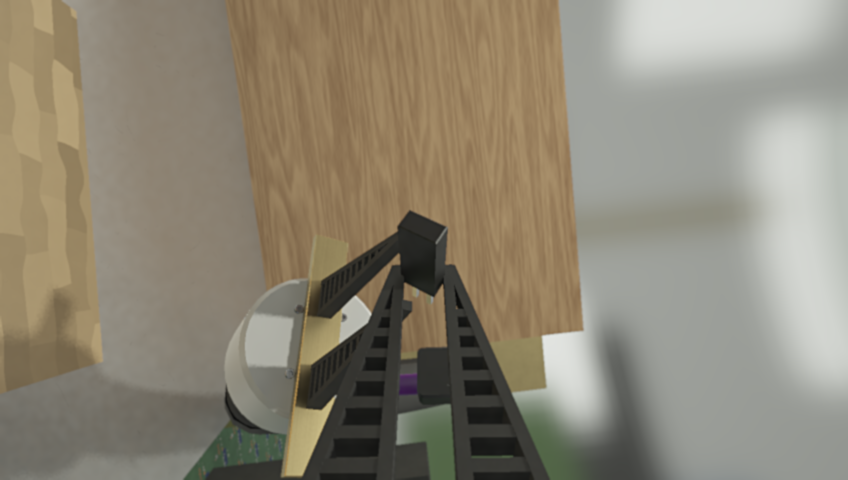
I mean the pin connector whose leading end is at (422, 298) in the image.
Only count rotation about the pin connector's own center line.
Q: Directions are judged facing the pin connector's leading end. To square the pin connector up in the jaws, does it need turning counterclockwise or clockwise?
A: clockwise
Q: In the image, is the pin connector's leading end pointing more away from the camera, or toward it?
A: away
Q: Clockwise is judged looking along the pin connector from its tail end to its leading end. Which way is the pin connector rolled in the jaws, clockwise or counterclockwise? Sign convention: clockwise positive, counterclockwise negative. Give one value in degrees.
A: 30
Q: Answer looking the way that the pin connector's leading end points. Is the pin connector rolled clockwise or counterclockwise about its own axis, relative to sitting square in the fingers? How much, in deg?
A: 30° clockwise
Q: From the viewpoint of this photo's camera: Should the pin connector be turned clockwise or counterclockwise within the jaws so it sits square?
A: counterclockwise
